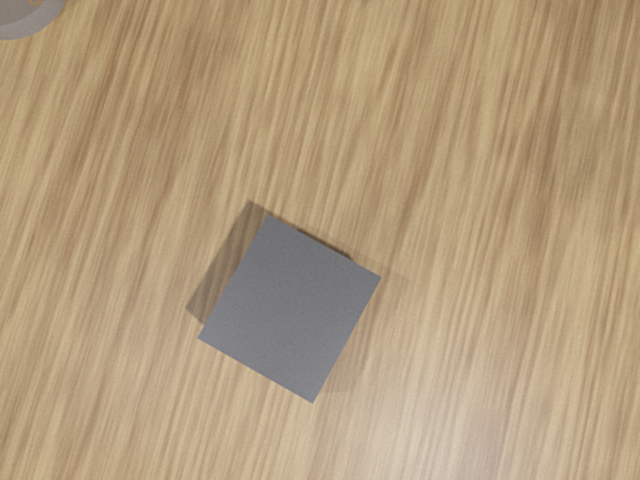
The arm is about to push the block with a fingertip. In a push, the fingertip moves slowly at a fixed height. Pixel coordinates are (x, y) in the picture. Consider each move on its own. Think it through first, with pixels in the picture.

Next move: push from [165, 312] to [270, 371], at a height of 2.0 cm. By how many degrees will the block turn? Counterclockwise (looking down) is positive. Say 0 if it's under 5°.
Center of mass: [292, 310]
Looking along the push, its line passes 2.6 cm right of the center of mass.
Pushing on the right turns it counterclockwise.
Answer: 55

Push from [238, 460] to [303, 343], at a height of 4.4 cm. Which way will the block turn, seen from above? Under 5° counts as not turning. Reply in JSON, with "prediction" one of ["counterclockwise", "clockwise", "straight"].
Center of mass: [292, 310]
Looking along the push, its line passes 1.1 cm right of the center of mass.
Pushing on the right turns it counterclockwise.
Answer: {"prediction": "counterclockwise"}
